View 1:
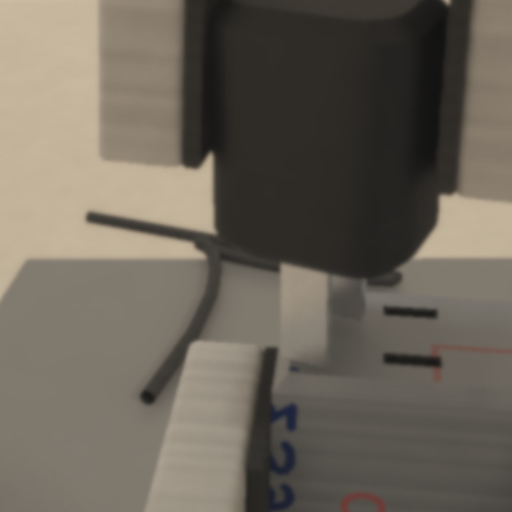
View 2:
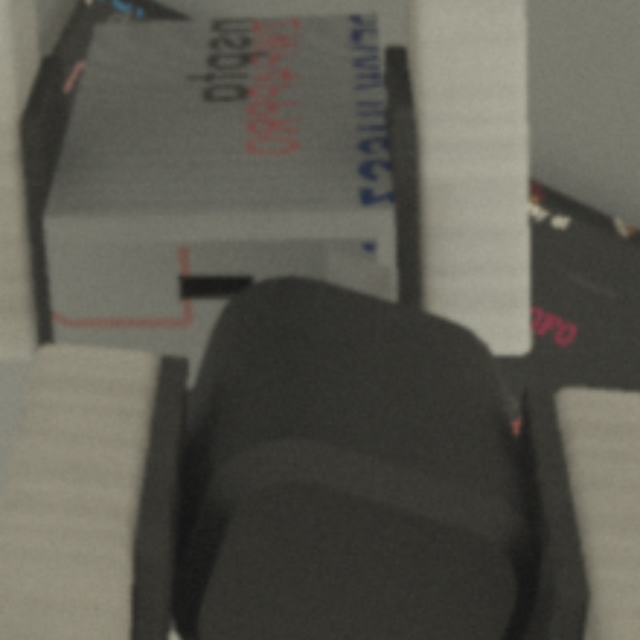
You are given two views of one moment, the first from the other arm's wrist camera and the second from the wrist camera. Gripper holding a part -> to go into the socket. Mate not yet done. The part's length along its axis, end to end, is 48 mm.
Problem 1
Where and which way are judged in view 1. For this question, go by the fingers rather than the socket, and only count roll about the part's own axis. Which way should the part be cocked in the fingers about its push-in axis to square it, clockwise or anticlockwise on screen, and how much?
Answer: anticlockwise, 14°
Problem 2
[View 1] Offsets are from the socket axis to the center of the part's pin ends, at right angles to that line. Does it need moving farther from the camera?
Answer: Yes.
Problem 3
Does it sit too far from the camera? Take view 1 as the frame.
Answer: No.
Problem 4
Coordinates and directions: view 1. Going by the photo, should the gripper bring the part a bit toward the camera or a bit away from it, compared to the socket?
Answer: A bit away from the camera, 3 mm.
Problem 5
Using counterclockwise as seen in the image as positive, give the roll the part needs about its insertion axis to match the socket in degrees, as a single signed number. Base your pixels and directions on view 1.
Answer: 20
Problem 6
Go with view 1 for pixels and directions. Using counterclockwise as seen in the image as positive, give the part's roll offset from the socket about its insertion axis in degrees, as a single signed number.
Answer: -20
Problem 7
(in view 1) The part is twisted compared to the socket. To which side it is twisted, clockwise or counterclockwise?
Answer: Clockwise
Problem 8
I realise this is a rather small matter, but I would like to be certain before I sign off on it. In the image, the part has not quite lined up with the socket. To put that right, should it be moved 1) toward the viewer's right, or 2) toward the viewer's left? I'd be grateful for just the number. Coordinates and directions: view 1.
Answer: 1
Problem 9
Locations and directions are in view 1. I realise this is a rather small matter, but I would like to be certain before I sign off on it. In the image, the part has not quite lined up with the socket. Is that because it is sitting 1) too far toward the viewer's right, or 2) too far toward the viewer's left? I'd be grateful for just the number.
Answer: 2
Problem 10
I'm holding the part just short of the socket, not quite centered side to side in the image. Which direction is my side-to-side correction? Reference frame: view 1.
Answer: Rightward.
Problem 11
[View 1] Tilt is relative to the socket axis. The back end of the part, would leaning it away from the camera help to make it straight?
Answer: Yes
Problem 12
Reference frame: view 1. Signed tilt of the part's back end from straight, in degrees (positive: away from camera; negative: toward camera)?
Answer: -2°
